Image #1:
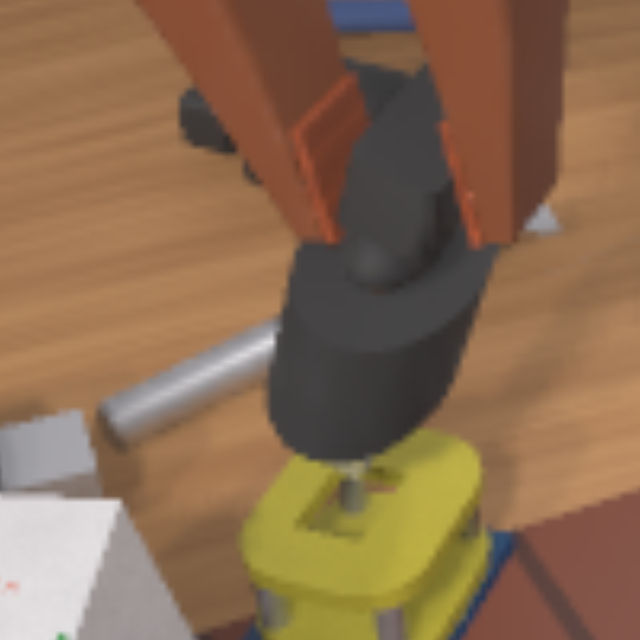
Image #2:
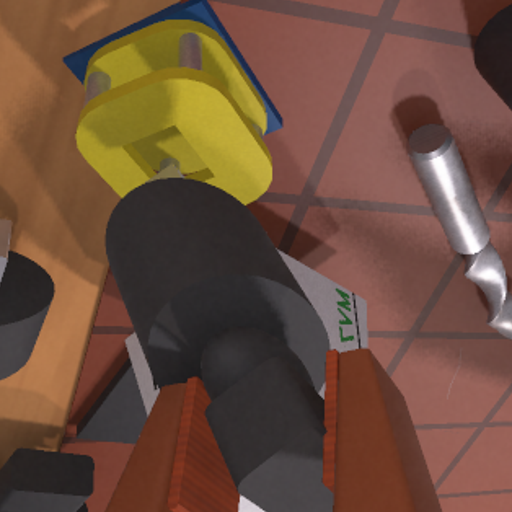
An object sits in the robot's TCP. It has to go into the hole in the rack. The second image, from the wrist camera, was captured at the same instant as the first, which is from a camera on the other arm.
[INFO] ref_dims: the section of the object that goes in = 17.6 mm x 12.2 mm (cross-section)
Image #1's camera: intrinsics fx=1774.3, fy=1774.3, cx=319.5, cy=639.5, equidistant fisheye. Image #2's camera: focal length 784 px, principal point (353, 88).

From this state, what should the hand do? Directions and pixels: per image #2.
Tilt the object's back end 18 degrees left and 9 degrees away from the camera, pivoting on its tip. Shift the object 1.7 mm away from the camera. Then push it straight in.
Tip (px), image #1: (348, 431)
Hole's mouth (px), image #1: (350, 499)
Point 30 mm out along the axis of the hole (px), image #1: (326, 356)
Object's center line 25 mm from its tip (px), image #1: (377, 326)
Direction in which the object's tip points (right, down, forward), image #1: [-0.16, 0.54, 0.82]
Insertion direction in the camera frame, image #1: [0.14, 0.69, 0.71]
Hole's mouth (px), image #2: (169, 162)
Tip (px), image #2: (168, 204)
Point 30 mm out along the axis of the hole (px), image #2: (167, 275)
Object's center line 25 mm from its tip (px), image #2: (211, 289)
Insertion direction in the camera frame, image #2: [-0.16, -0.64, 0.75]
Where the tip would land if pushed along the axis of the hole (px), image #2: (169, 156)
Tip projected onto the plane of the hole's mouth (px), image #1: (359, 494)
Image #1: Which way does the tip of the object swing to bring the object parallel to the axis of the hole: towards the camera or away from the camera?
Towards
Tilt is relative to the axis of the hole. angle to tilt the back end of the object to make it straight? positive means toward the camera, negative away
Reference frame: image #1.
-13°
